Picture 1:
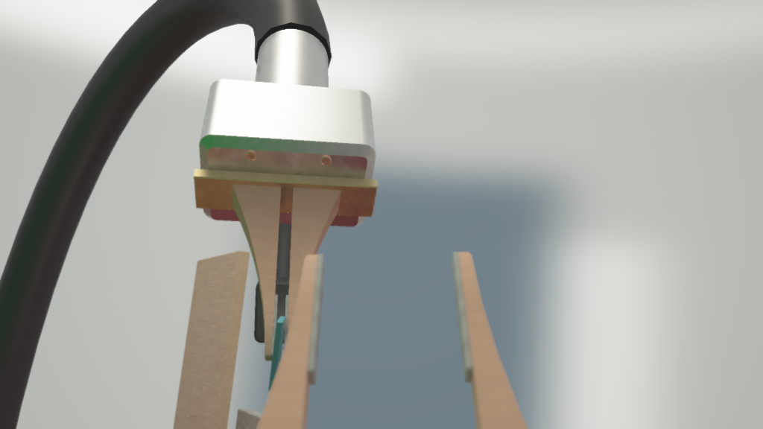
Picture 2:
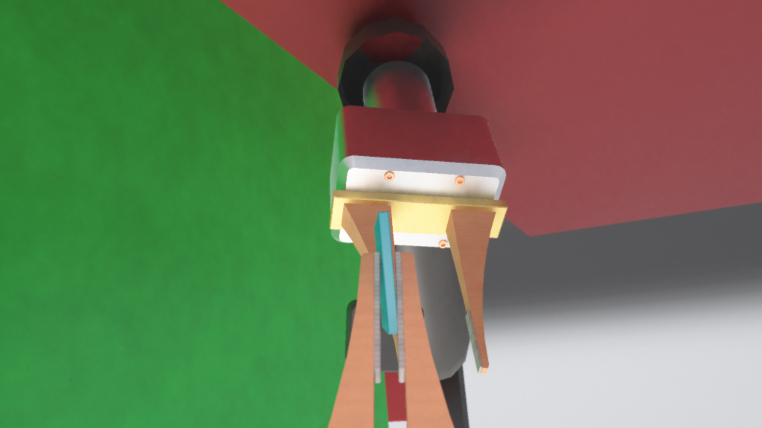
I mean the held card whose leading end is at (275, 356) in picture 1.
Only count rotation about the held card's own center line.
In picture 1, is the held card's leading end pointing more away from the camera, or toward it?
toward
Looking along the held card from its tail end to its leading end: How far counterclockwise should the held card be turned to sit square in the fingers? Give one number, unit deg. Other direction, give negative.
-4
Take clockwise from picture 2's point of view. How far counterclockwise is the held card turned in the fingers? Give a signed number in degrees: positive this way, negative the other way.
+4
